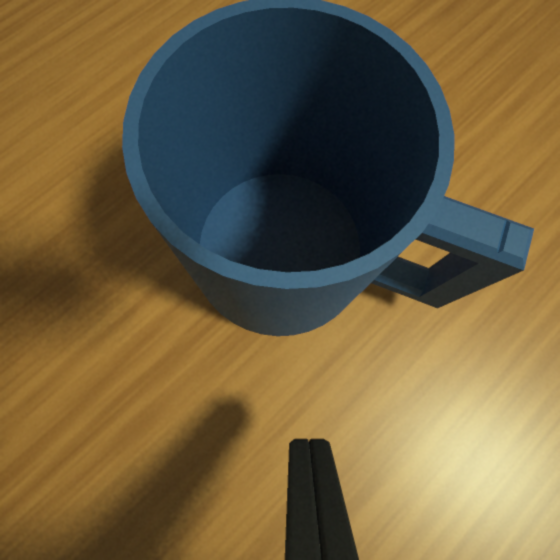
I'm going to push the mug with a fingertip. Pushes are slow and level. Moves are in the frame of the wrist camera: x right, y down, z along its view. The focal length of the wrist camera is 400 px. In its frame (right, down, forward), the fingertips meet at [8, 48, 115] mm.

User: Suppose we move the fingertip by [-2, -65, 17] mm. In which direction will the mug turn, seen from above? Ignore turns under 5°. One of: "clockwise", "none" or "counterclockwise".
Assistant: none

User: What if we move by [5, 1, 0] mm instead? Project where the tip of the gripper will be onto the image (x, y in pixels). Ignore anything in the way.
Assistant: [324, 450]

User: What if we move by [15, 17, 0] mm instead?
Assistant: [360, 507]

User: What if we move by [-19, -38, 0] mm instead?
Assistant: [243, 317]

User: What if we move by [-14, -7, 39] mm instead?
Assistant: [265, 388]

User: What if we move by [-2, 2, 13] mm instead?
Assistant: [299, 436]

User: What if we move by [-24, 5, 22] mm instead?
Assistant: [234, 436]

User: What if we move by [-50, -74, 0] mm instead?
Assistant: [135, 191]
